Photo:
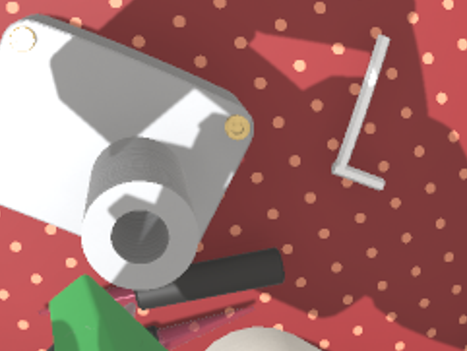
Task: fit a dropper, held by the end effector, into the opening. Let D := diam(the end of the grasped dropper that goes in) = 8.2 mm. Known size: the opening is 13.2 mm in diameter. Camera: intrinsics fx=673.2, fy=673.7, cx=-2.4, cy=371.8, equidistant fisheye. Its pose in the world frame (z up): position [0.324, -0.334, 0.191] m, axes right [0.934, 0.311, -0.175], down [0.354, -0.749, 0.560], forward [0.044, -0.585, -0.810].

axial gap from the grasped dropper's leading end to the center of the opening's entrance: 28.8 mm
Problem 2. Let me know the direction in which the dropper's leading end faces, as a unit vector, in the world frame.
[0.24, -0.18, -0.95]
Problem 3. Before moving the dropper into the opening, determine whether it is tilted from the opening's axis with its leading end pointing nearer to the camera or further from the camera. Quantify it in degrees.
Unclear from this view: probably between 9.0° nearer and 23.0° further. A closer look or another angle would help.
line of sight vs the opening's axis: 22.7°
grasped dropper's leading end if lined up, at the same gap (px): (141, 297)
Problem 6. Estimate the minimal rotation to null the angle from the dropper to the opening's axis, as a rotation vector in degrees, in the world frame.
[10, 14, 0]
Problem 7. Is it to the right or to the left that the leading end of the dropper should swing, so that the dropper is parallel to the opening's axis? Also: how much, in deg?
Can't tell exactly from this view: probably between 13.0° left and 17.0° right. A closer look or another angle would help.
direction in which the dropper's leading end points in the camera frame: [0.34, -0.32, 0.89]
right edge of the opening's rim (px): (169, 237)
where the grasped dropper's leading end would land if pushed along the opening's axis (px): (132, 245)
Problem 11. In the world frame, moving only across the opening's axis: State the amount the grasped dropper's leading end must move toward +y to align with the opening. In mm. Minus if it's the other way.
+2.5
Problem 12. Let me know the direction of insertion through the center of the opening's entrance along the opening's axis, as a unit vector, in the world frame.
[0.00, 0.00, -1.00]
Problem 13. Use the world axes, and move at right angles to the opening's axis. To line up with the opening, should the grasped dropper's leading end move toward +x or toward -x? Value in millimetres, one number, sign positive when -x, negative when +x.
-0.8
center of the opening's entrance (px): (139, 237)
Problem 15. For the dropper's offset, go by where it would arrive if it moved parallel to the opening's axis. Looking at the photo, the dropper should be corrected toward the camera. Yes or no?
Yes
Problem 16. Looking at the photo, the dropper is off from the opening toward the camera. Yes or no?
No
